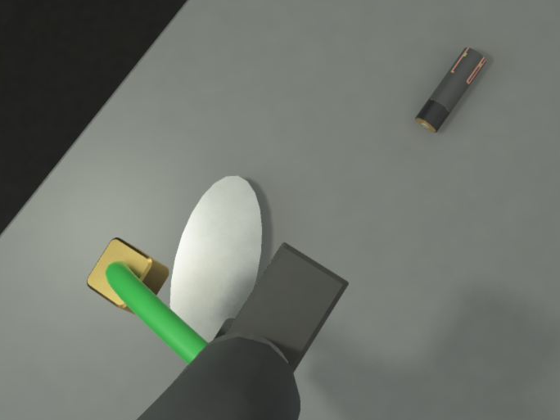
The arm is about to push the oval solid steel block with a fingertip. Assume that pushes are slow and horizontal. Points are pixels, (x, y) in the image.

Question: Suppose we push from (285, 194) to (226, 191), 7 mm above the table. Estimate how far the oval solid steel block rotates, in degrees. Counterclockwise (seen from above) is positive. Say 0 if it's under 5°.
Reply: 21
